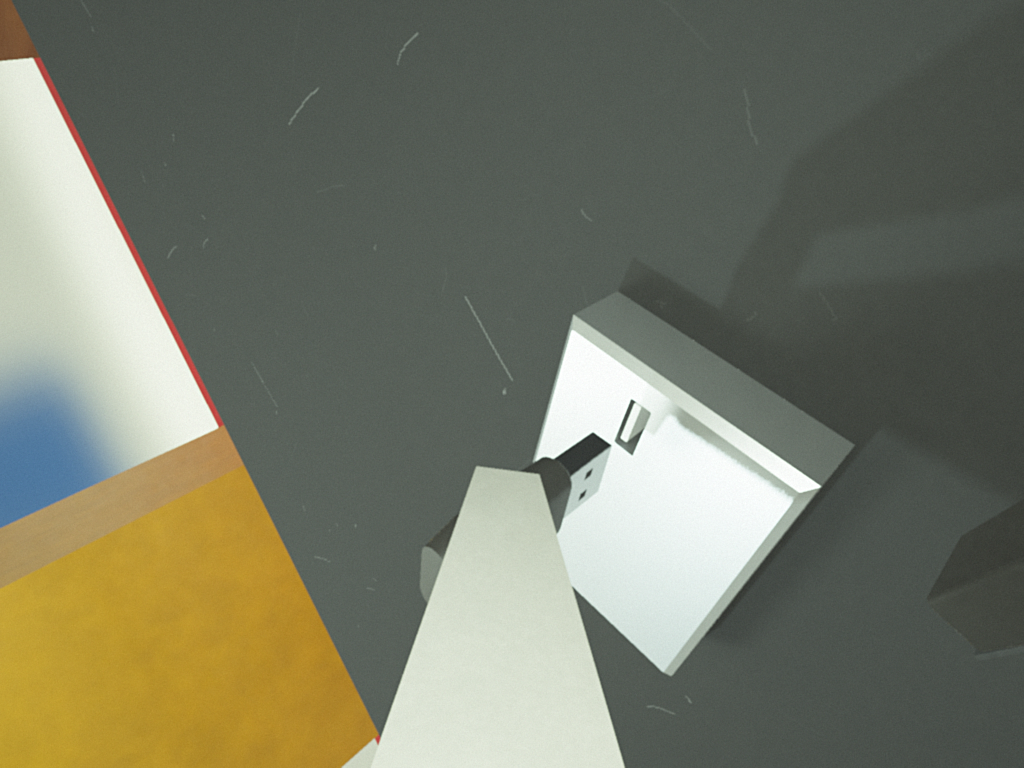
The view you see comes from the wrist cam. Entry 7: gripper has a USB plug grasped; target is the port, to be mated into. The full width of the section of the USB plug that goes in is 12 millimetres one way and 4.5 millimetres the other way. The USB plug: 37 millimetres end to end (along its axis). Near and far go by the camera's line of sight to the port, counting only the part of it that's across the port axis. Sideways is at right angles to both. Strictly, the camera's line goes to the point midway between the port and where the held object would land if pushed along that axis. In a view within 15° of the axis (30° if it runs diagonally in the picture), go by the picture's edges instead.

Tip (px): (595, 461)
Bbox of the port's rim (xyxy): [613, 397, 651, 456]
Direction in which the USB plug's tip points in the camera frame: [0.69, -0.38, 0.61]
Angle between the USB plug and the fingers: 41 deg
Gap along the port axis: 12 mm
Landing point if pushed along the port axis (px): (635, 431)
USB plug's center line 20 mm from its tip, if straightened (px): (517, 522)

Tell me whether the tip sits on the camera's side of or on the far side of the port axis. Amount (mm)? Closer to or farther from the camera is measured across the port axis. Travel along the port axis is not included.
0 mm

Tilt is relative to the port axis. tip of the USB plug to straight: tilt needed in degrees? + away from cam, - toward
-2°

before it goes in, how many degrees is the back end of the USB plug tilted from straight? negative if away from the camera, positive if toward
+2°

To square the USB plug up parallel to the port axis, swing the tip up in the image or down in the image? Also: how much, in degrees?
1 deg up

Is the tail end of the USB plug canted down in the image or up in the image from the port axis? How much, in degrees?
1 deg up

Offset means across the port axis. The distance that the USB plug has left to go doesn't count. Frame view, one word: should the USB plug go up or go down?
up

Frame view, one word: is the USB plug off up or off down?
down

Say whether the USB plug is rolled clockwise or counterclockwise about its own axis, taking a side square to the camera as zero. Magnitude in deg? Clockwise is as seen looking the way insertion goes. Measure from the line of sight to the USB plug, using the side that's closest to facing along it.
25 deg counterclockwise
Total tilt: 2 deg
